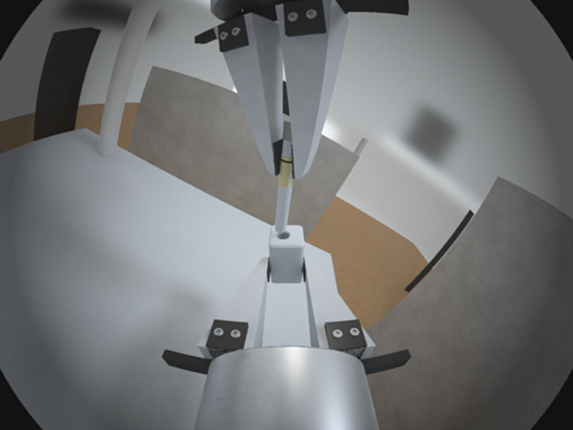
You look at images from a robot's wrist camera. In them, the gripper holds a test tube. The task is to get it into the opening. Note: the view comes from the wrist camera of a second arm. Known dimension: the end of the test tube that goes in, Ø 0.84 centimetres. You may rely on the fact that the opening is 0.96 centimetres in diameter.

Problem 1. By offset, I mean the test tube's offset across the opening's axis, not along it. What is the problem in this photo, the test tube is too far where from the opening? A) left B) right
A
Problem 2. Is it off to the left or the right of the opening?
left
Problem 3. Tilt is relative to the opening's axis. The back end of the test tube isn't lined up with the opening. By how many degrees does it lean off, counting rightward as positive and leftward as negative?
+6°
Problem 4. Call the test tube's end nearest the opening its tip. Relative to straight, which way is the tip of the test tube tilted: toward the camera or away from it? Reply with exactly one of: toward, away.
away
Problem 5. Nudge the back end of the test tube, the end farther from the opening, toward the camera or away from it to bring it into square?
Away from it
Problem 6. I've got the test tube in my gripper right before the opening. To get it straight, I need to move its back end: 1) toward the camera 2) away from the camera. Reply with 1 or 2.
2
